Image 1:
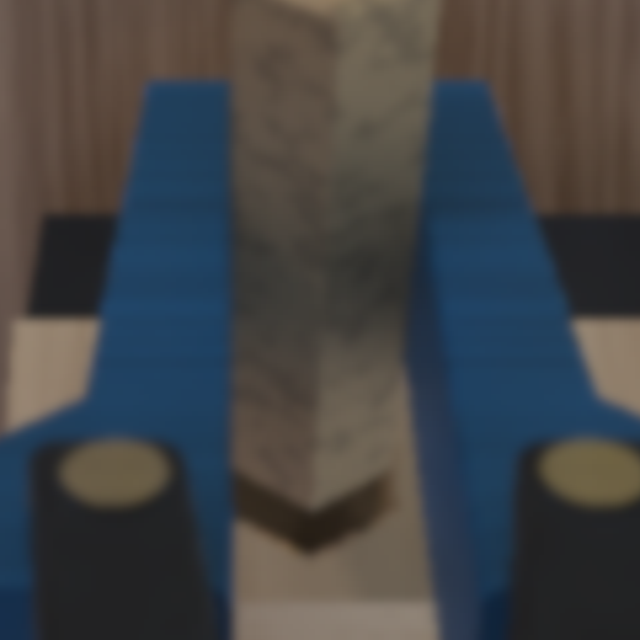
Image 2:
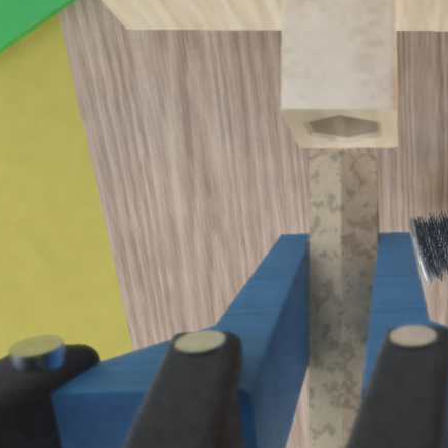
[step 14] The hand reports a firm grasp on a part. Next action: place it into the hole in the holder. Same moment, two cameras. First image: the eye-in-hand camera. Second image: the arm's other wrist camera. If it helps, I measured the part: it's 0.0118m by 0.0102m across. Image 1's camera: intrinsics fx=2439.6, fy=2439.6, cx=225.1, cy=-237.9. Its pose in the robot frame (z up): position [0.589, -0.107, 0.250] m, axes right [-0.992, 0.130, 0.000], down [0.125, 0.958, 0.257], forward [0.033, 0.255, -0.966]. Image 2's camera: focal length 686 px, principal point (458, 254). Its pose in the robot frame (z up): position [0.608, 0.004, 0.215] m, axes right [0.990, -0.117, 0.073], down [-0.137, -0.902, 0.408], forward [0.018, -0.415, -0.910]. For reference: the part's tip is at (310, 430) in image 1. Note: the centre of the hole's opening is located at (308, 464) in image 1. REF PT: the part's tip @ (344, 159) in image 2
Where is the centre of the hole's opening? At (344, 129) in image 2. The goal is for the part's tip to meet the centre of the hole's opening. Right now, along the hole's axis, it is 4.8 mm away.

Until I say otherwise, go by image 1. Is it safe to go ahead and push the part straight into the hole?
Yes. It's lined up and straight, so slide it straight in.
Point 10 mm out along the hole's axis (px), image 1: (312, 390)
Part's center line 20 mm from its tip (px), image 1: (318, 265)
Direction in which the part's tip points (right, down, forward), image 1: [0.00, 0.68, 0.73]
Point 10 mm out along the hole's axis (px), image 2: (344, 191)
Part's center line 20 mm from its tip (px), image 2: (345, 285)
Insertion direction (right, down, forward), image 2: [-0.03, -0.99, 0.14]
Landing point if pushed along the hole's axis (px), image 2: (344, 129)
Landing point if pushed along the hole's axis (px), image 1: (308, 464)
